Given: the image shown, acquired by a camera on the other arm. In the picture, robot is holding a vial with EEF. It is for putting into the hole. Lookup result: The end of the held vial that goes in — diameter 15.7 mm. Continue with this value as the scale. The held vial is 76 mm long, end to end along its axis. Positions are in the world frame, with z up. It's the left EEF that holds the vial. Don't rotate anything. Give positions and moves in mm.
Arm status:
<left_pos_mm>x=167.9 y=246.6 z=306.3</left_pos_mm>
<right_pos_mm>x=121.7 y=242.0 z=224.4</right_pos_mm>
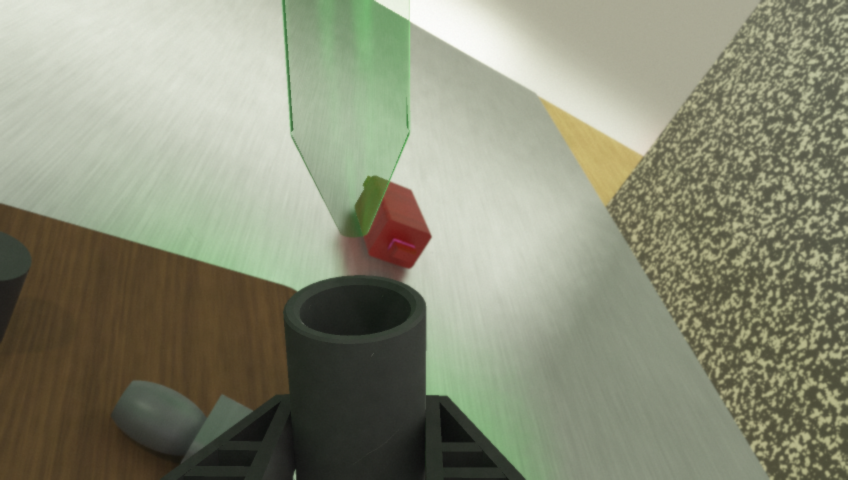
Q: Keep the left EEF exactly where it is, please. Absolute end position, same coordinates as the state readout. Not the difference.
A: x=167.9 y=246.6 z=306.3
